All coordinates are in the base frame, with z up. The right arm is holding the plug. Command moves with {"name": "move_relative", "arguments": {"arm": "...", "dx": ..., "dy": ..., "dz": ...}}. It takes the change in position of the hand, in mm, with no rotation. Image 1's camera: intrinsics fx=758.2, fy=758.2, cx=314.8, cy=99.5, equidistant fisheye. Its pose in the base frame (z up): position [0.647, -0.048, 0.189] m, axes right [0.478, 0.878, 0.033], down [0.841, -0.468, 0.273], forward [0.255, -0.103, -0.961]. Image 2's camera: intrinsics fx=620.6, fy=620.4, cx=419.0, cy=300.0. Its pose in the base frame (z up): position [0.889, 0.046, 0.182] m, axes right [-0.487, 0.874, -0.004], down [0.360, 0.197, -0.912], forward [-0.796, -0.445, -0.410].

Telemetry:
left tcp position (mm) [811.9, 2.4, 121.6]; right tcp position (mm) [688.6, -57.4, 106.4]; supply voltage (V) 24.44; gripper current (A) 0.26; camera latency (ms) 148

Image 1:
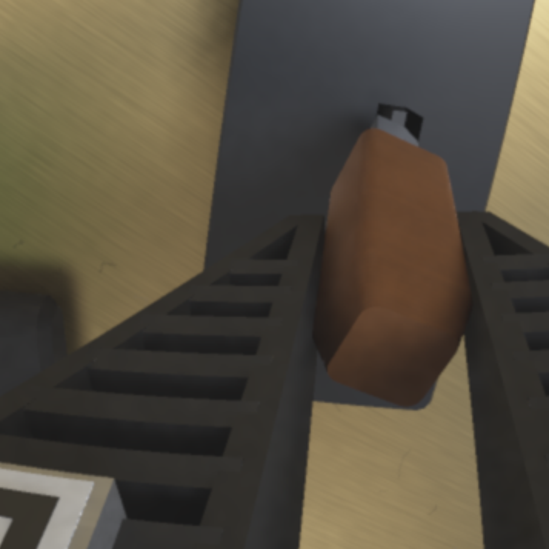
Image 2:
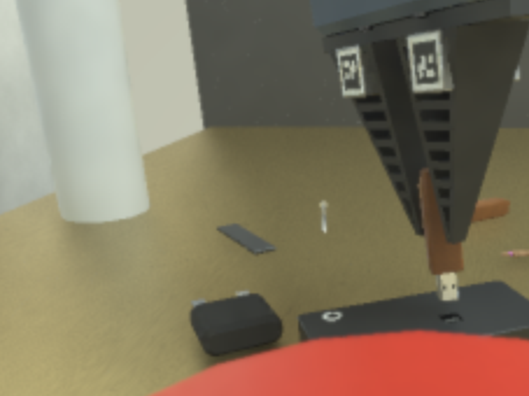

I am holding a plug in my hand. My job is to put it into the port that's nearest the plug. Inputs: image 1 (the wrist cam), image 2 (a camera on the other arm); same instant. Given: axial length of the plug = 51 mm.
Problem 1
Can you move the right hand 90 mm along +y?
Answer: {"name": "move_relative", "arguments": {"arm": "right", "dx": 0.0, "dy": 90.0, "dz": 0.0}}

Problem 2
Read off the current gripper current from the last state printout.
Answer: 0.26 A
